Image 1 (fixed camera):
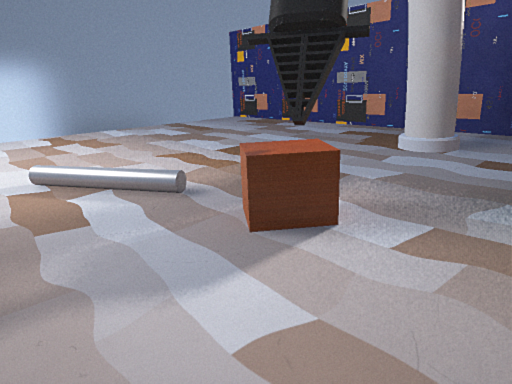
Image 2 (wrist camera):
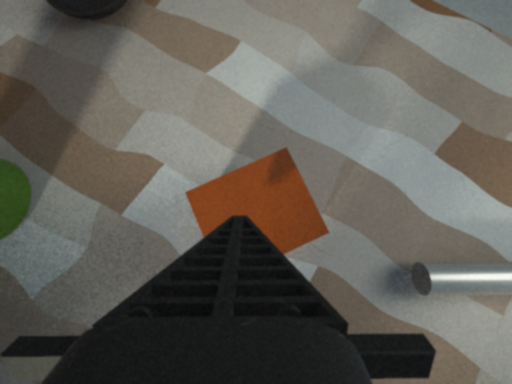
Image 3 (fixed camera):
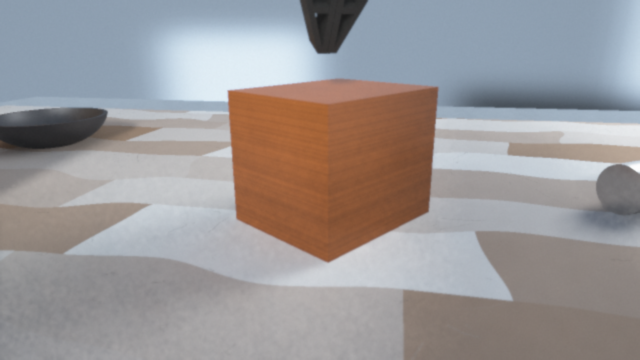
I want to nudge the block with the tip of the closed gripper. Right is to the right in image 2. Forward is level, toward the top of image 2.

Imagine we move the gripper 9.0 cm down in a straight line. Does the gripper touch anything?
Yes
